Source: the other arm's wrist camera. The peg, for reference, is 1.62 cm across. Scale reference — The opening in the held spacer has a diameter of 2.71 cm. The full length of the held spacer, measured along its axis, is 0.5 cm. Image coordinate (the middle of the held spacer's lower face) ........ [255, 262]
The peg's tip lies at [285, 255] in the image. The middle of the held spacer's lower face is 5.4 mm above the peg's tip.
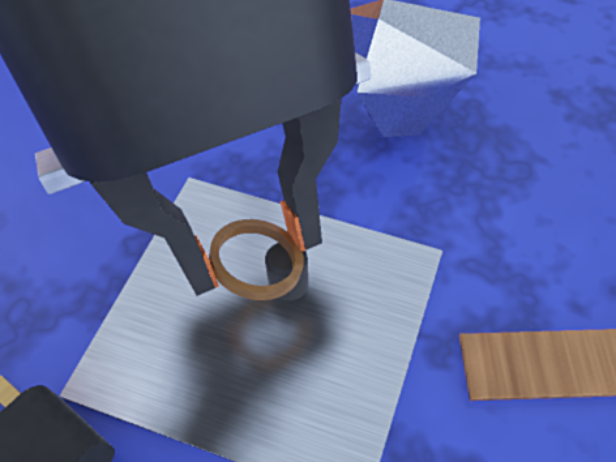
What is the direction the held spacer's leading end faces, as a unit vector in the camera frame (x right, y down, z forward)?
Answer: [-0.25, 0.55, 0.80]

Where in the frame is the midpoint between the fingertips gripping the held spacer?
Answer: [255, 259]

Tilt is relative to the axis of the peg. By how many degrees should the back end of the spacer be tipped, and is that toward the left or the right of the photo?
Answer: 15.6°, toward the left.

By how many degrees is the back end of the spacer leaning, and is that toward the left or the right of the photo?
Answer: 15.6°, toward the right.

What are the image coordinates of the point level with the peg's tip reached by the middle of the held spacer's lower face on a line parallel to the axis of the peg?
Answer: [257, 270]

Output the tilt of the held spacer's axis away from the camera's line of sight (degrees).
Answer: 39.3°

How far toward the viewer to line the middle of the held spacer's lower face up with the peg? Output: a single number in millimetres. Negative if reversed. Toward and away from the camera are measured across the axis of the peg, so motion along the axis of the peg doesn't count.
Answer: -4

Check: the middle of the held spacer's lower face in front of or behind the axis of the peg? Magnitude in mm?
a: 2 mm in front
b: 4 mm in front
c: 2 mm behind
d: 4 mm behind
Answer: b

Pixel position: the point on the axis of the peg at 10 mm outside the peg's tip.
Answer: [284, 240]

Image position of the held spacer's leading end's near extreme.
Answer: [261, 300]

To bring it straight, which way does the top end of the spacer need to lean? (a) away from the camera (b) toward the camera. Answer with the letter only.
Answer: b

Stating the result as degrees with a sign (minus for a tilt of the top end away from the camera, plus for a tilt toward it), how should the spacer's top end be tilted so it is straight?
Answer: +4.8°

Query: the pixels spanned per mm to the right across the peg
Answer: 2.7

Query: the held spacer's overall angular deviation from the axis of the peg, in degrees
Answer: 16.3°
